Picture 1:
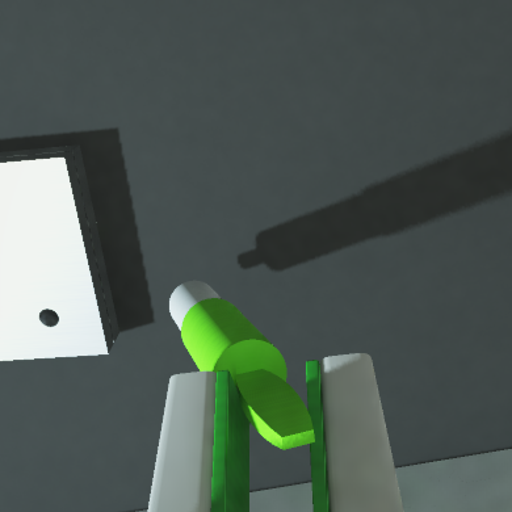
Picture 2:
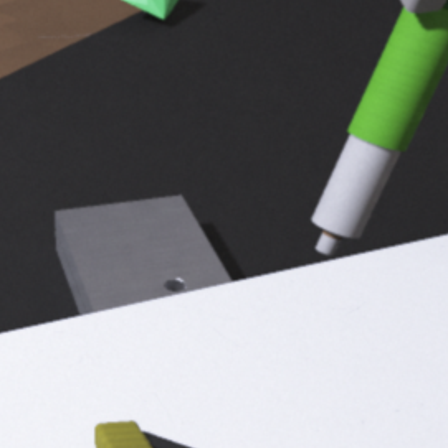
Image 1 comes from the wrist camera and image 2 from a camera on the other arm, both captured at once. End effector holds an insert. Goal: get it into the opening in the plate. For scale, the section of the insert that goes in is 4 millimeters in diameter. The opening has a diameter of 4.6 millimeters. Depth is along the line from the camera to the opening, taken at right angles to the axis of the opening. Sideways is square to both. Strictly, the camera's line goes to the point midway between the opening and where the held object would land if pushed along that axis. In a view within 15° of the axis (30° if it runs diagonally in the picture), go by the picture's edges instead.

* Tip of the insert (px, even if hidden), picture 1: (188, 298)
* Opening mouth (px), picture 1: (49, 318)
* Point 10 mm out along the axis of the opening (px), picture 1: (33, 338)
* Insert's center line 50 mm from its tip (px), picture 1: (244, 369)
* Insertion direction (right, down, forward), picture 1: [0.07, -0.41, 0.91]
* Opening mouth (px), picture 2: (174, 285)
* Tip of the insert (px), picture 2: (324, 251)
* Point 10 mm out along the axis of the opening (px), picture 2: (177, 246)
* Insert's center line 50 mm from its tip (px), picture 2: (430, 24)
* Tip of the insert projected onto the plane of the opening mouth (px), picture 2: (323, 257)
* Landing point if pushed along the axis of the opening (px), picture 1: (190, 295)

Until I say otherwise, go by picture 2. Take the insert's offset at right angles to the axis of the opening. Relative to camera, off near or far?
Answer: Far

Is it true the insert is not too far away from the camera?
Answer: No

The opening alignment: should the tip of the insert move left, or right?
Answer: Left

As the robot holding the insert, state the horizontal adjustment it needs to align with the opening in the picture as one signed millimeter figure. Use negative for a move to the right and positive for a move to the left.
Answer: +30 mm

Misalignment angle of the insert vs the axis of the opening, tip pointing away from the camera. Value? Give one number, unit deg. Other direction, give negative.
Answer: -17

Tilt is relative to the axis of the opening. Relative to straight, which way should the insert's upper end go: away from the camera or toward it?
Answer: Its upper end should go toward the camera.

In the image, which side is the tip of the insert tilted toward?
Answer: Left

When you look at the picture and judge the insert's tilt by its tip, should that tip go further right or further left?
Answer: The tip should go further right.
